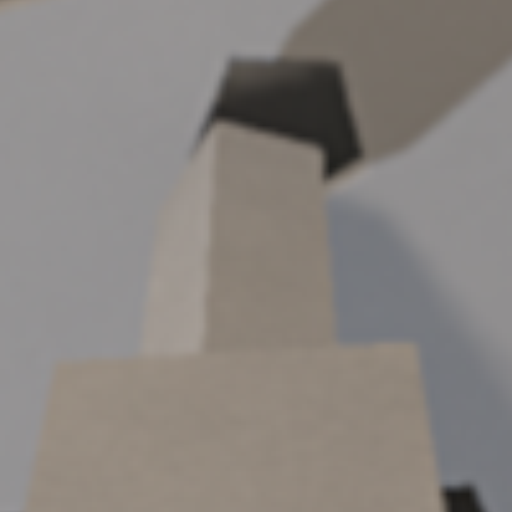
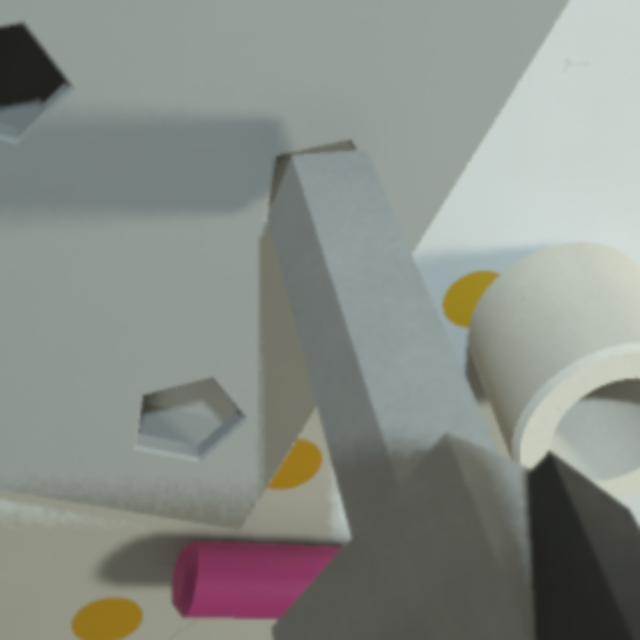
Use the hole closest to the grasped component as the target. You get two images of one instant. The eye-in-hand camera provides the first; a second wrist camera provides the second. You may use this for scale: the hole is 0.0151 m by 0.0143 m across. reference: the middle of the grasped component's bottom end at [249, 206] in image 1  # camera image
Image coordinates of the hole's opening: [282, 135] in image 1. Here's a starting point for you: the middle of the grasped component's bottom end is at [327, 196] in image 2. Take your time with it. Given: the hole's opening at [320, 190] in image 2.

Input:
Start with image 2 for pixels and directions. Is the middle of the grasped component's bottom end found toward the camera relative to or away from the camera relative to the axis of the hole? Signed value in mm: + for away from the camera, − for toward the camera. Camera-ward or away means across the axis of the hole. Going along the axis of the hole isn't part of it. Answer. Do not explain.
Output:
-4.5
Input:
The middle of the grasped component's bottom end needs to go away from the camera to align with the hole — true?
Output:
yes
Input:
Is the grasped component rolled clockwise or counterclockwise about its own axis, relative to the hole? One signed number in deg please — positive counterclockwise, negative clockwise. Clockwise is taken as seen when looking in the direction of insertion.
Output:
-11.0
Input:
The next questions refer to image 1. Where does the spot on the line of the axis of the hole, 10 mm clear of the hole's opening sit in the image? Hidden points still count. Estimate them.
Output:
[288, 174]
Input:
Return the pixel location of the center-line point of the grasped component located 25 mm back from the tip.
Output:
[248, 322]
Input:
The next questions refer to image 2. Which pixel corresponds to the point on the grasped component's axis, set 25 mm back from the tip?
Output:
[372, 321]
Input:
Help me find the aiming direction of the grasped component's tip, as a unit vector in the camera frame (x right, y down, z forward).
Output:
[-0.32, -0.45, 0.83]
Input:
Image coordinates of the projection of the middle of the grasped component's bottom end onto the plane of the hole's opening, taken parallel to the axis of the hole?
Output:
[318, 161]
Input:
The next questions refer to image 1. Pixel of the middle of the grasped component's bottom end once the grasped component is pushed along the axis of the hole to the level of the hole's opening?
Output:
[246, 173]
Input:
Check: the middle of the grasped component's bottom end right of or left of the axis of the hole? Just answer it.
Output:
left
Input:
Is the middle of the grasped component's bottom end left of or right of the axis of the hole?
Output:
left
